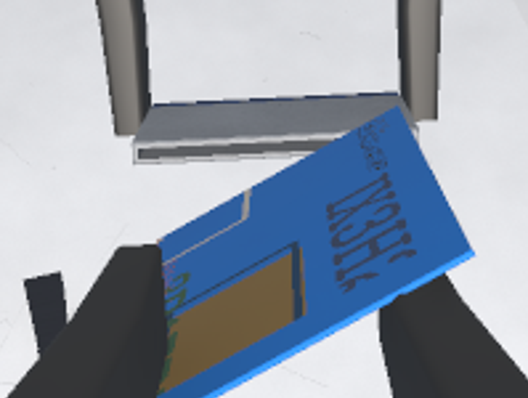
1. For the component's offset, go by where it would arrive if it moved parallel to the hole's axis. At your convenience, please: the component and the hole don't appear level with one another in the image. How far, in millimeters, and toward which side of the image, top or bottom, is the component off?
Toward the bottom, 3.6 mm

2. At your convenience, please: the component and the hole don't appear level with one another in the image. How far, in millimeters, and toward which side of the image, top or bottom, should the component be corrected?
Toward the top, 3.6 mm

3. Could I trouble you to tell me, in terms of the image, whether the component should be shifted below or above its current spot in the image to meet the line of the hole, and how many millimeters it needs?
Above, 3.6 mm

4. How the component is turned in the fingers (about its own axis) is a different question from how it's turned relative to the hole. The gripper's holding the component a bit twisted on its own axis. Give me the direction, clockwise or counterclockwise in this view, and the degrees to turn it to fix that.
Clockwise, 27°

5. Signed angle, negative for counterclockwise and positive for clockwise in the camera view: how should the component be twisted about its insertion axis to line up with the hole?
27°

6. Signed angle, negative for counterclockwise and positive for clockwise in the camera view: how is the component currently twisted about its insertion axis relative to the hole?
-27°
